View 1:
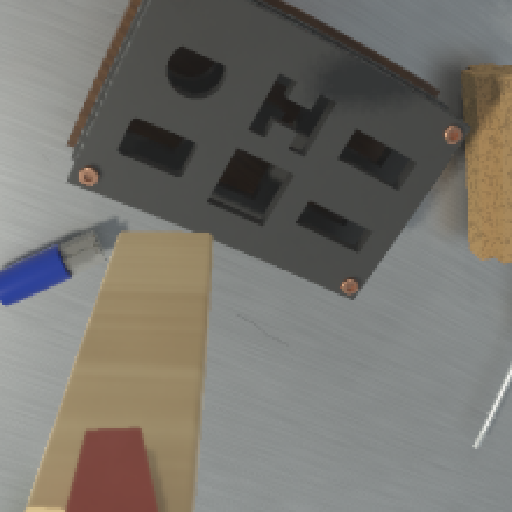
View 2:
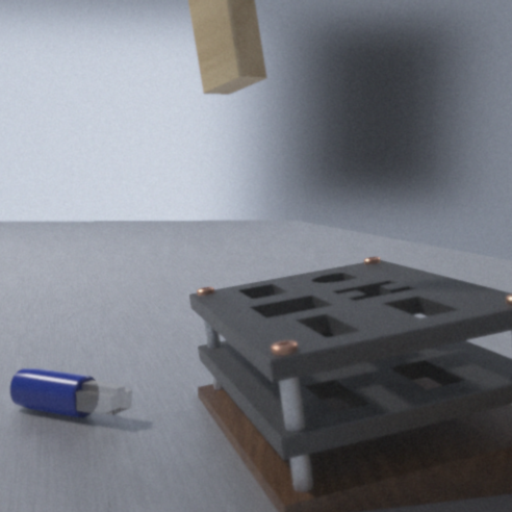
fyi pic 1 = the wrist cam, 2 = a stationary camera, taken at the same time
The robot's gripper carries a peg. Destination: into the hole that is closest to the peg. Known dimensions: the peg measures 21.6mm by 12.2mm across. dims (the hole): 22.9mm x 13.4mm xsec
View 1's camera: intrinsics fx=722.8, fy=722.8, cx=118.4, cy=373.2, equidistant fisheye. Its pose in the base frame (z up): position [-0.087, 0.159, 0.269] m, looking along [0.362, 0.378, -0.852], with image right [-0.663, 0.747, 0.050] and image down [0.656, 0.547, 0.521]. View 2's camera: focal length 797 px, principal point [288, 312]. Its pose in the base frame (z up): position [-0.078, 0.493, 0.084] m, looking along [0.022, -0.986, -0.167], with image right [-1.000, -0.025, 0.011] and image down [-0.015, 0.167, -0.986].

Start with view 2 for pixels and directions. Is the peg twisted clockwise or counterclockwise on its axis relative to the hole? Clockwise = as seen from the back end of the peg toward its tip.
counterclockwise

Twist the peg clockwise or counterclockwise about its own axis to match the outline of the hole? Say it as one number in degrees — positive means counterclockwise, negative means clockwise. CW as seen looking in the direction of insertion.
-26

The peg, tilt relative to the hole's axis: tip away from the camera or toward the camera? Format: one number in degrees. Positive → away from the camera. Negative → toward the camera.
-9

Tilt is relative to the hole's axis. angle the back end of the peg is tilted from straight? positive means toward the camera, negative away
-9°
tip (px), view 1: [165, 255]
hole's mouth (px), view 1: [157, 147]
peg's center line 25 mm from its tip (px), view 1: [155, 309]
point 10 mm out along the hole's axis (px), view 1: [158, 159]
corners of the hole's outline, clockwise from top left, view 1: [133, 116], [199, 144], [180, 178], [115, 152]
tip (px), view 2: [234, 85]
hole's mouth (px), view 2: [262, 291]
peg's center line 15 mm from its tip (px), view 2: [227, 41]
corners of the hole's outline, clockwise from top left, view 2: [237, 290], [272, 283], [290, 292], [252, 299]
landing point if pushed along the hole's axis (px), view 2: [263, 290]
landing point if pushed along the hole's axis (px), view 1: [155, 144]

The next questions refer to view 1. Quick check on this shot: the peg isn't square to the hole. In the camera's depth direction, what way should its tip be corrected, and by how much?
Toward the camera, 5°

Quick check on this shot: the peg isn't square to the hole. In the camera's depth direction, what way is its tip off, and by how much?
Away from the camera, 5°
